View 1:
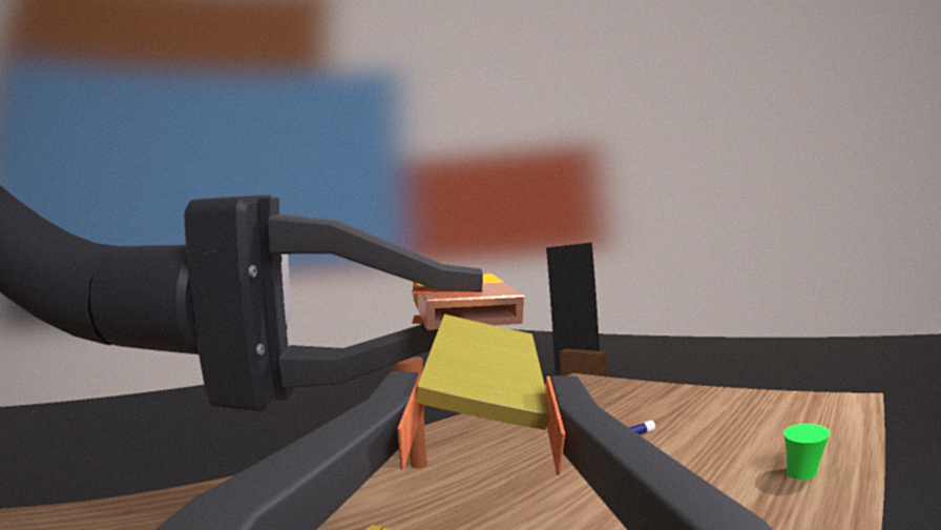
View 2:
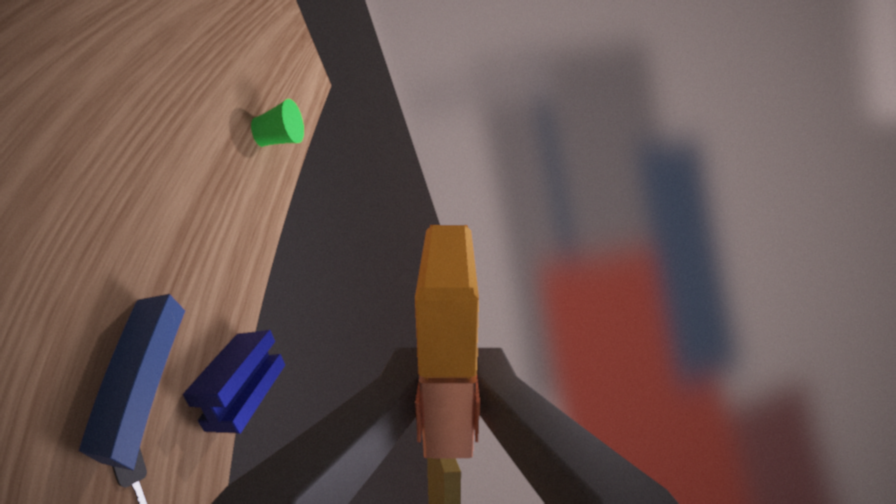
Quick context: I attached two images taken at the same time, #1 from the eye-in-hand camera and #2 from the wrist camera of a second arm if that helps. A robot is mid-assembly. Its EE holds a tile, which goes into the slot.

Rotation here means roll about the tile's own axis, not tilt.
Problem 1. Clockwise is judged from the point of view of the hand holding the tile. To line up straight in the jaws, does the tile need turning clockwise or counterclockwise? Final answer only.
counterclockwise
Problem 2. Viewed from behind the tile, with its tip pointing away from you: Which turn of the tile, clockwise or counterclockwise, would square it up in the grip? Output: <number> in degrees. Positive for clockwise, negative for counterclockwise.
-12
